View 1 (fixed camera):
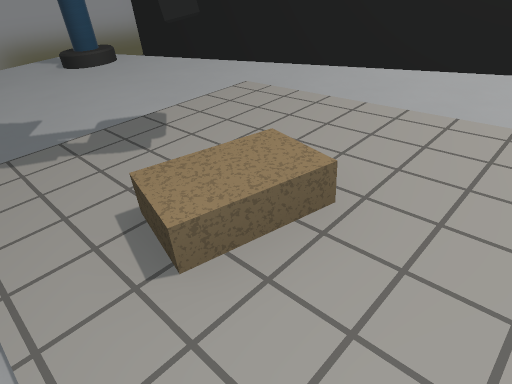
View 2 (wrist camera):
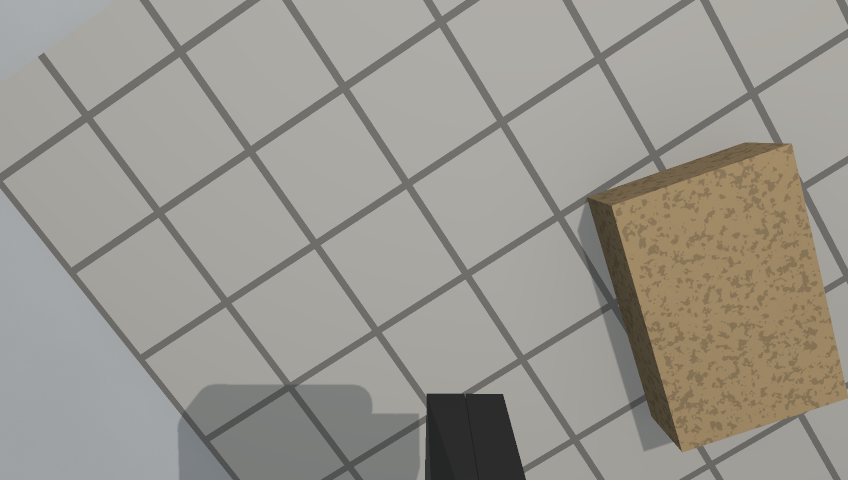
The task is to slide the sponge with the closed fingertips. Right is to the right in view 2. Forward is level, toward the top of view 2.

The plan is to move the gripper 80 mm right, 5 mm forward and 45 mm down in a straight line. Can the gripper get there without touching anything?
Yes.
